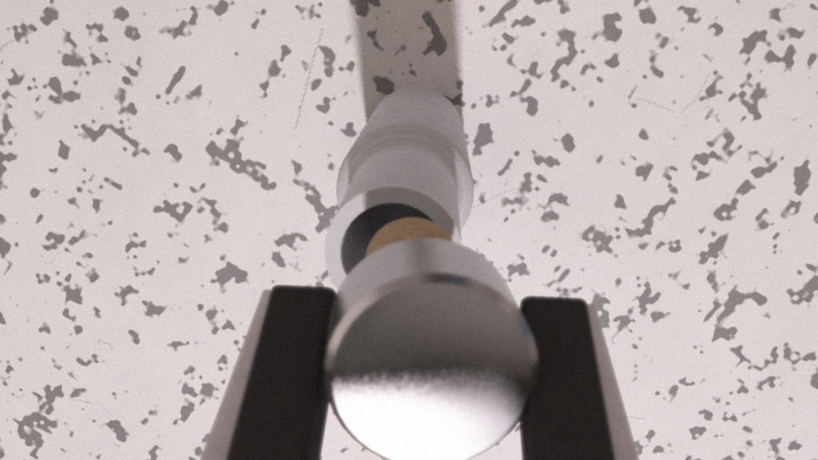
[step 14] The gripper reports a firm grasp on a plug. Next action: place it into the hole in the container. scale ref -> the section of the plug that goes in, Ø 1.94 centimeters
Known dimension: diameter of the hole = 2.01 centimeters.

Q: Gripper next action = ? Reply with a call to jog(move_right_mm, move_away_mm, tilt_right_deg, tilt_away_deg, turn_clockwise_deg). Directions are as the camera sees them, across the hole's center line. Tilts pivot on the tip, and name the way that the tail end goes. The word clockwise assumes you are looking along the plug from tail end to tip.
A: jog(-3.5, 1.6, -6, 0, 0)

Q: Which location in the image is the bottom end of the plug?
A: (411, 261)

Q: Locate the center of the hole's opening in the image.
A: (393, 254)

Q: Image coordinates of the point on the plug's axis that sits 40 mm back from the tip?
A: (429, 360)

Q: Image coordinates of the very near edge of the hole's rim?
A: (400, 203)

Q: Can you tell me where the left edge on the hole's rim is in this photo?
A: (341, 246)

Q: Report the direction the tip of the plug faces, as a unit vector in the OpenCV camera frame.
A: [-0.06, -0.29, 0.96]

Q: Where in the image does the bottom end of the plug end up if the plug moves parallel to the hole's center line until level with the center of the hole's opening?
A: (412, 248)
